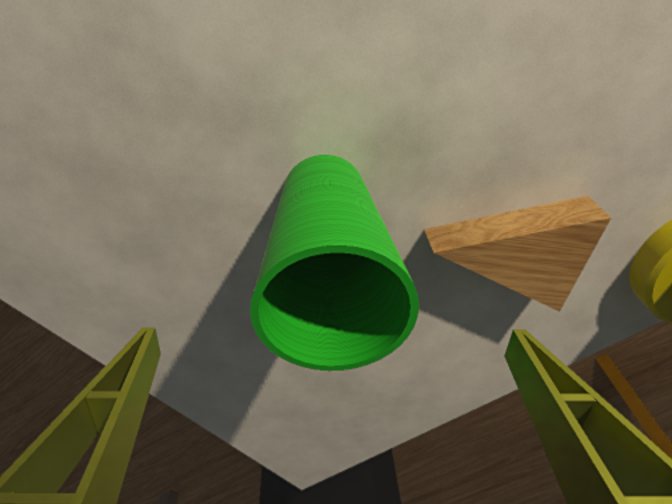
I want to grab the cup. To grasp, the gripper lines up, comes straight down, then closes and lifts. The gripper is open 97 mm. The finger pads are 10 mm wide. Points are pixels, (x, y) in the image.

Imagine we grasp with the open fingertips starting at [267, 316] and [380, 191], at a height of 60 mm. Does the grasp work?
Yes.
